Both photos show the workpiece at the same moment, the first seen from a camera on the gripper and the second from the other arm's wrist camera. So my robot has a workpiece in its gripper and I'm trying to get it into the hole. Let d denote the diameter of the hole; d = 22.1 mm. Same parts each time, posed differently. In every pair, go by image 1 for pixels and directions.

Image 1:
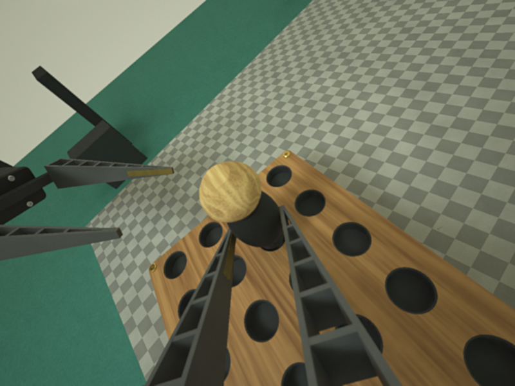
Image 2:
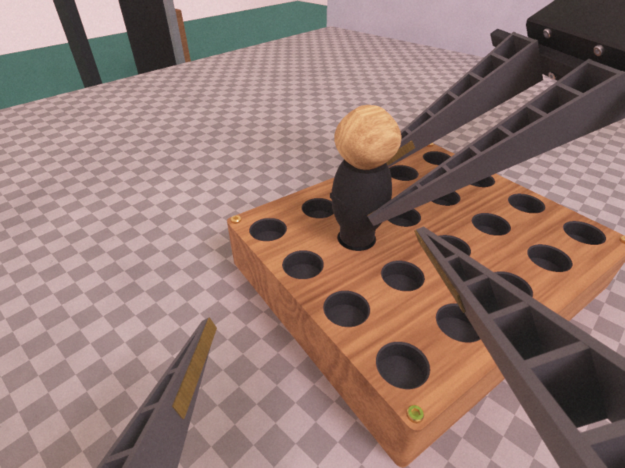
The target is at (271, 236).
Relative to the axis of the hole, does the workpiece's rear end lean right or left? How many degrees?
0°
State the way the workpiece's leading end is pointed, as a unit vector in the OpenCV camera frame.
[0.37, 0.51, 0.78]

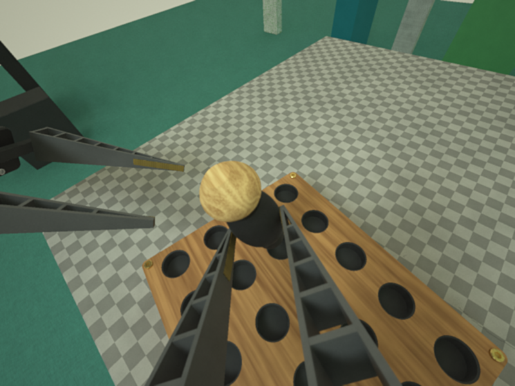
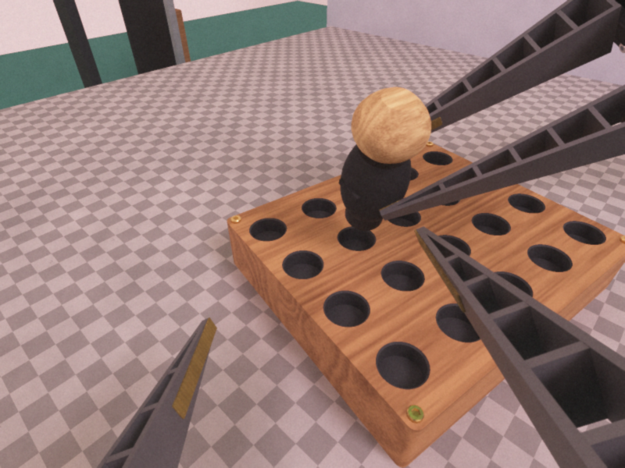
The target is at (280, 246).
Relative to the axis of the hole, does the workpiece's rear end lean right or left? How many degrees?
Left, 17°
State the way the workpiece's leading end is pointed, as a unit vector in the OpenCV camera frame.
[0.37, 0.51, 0.77]

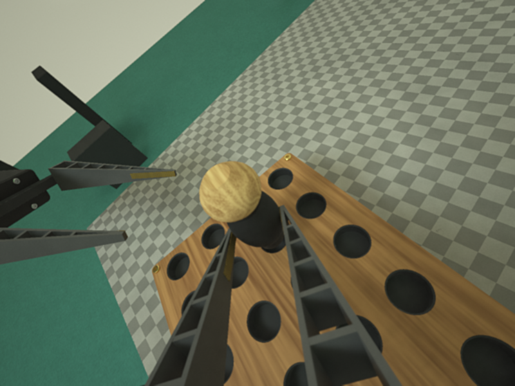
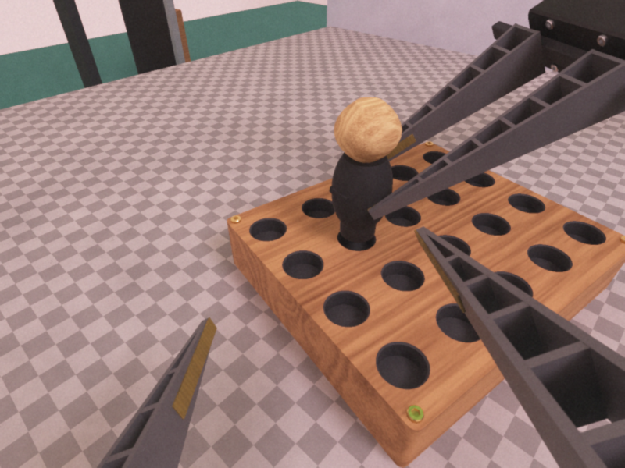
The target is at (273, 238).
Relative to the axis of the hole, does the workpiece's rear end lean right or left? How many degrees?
0°
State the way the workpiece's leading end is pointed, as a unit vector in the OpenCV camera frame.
[0.37, 0.51, 0.78]

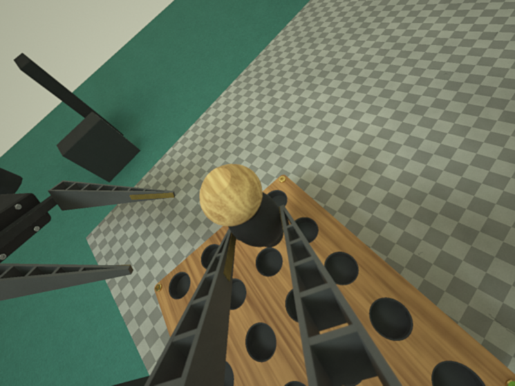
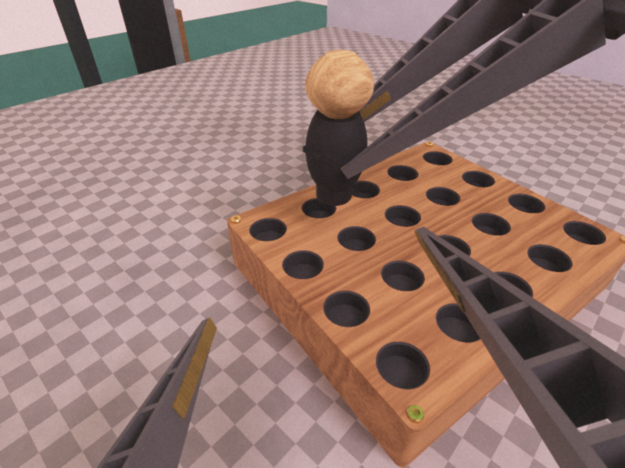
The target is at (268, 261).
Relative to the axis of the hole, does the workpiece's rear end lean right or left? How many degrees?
0°
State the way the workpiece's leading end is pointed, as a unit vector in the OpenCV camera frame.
[0.36, 0.46, 0.81]

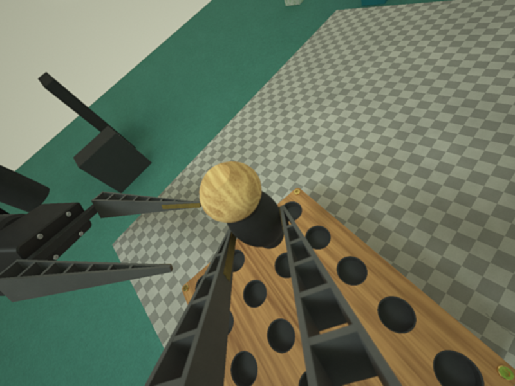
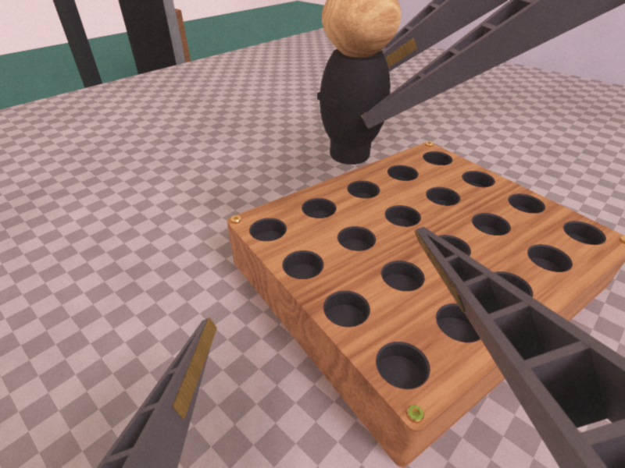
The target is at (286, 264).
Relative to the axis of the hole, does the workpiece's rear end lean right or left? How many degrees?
0°
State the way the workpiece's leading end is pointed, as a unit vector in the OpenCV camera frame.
[0.37, 0.50, 0.78]

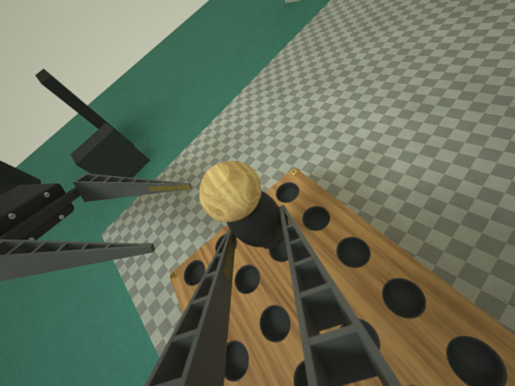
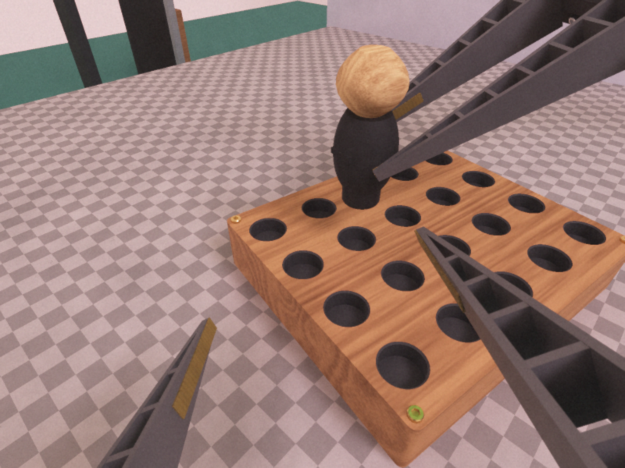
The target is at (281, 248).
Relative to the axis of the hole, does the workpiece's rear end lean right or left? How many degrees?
0°
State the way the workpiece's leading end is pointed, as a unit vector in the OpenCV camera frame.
[0.37, 0.51, 0.77]
